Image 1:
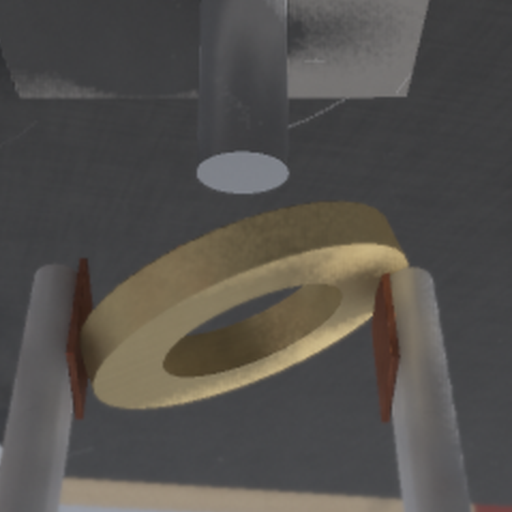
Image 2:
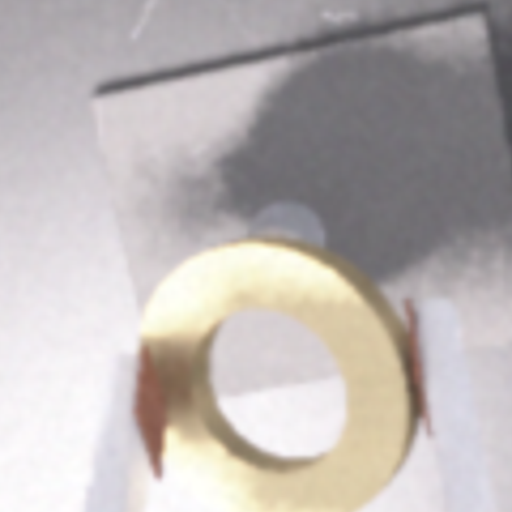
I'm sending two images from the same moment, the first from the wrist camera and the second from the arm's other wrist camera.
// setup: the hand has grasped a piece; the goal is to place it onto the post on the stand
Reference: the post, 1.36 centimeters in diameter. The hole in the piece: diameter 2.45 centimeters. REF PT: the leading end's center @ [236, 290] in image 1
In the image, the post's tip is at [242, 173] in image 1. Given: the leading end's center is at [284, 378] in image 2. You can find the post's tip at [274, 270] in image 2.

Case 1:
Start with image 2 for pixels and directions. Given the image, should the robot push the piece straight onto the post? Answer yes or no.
No. Swing the piece's rear end 21° right and 5° up in the image, pivoting on its leading end. Move the piece 11.6 mm up in the image. Then slide it straight on.

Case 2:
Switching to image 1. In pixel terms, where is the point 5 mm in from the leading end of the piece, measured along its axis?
[250, 324]

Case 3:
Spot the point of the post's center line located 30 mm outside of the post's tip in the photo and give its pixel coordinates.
[241, 371]

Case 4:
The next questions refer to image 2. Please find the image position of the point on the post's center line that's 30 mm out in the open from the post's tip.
[259, 310]

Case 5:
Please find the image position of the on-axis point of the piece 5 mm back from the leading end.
[269, 389]

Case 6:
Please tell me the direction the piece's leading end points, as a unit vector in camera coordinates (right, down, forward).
[0.41, -0.27, 0.87]

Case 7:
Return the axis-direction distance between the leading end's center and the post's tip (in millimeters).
22.8 mm

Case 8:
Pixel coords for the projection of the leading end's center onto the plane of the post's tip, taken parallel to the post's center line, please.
[293, 341]

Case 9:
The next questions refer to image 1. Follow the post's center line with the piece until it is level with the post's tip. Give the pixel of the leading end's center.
[237, 134]
